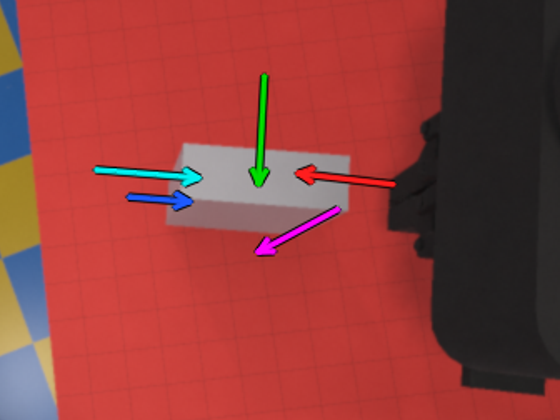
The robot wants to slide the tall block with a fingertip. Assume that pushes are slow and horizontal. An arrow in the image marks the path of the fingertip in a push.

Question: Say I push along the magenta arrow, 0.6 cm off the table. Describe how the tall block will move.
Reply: It slides, and turns clockwise by about 20° (seen from above).
